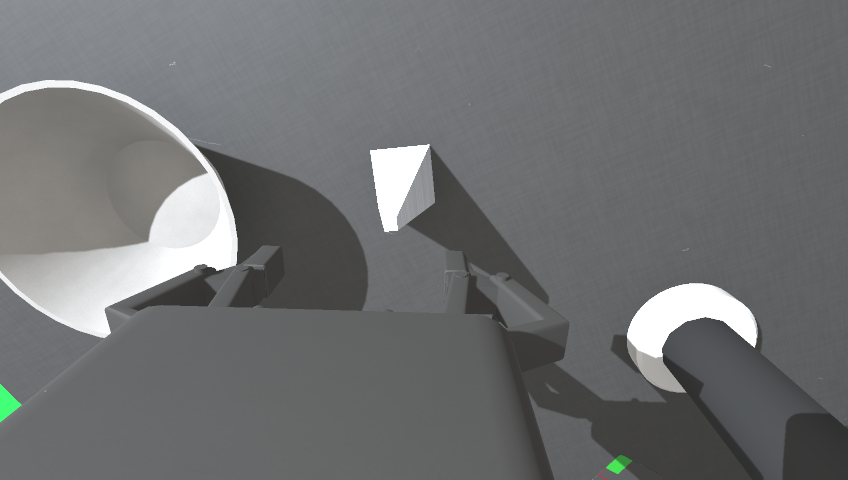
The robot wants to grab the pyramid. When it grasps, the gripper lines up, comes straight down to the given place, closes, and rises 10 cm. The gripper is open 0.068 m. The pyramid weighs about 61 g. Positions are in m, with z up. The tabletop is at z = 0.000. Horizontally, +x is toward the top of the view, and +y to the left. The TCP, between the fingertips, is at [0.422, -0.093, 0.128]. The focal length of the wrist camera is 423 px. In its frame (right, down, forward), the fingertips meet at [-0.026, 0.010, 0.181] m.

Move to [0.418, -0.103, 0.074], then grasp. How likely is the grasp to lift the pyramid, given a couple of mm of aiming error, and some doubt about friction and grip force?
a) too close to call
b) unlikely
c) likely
a

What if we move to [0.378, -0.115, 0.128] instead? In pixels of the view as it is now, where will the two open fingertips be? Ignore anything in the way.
[343, 348] and [488, 352]

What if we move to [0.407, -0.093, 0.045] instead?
[329, 228] and [438, 231]

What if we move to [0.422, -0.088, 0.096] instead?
[295, 234] and [431, 238]

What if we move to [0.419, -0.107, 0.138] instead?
[311, 277] and [477, 281]
